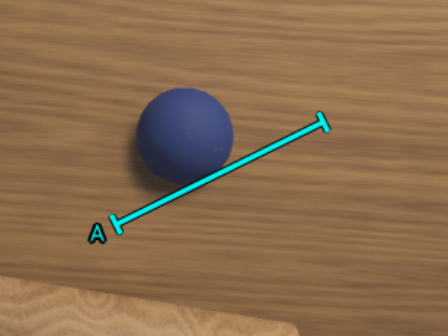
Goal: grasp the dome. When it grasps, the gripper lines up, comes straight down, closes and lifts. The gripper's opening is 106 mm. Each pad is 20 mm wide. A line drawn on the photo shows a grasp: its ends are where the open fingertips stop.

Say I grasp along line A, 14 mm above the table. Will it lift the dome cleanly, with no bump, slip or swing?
No
